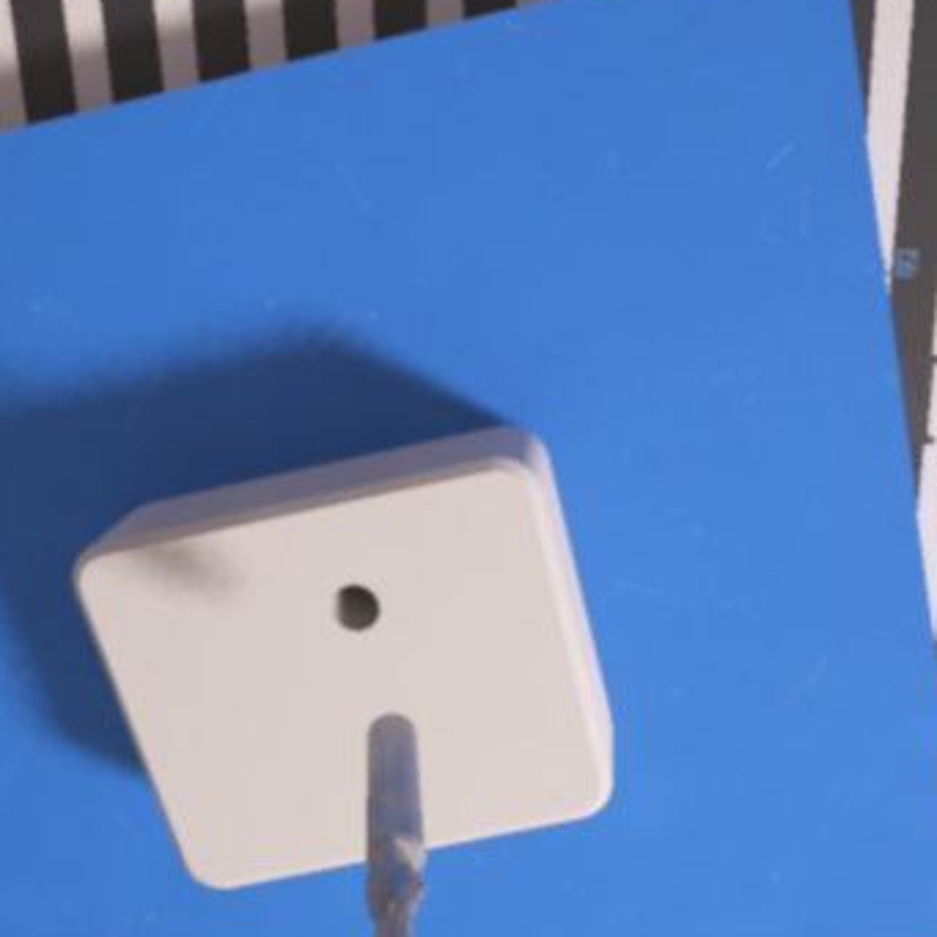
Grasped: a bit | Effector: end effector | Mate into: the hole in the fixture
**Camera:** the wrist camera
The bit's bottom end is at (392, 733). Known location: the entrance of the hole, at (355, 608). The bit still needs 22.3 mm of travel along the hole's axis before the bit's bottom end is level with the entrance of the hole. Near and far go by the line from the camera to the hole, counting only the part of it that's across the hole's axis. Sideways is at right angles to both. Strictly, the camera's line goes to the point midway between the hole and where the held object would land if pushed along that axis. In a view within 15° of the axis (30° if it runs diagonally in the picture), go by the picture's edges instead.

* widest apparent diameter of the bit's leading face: 40 px
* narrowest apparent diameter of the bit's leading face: 36 px
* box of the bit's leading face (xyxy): [371, 715, 412, 751]
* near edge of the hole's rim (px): (364, 586)
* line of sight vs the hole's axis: 21°
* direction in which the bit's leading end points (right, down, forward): [-0.16, -0.42, 0.89]
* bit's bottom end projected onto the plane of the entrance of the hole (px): (414, 671)
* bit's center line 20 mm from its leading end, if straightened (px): (367, 803)
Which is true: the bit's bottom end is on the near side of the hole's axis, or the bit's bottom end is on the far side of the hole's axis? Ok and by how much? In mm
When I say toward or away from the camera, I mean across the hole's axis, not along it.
5 mm to the far side
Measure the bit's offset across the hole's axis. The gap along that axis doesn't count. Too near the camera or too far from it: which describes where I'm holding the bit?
Too far from it.
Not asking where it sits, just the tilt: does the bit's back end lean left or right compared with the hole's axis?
right
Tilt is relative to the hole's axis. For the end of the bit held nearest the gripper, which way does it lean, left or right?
right
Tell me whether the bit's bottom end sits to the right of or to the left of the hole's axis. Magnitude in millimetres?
11 mm right
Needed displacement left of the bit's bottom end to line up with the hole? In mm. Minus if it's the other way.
+11
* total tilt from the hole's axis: 9°
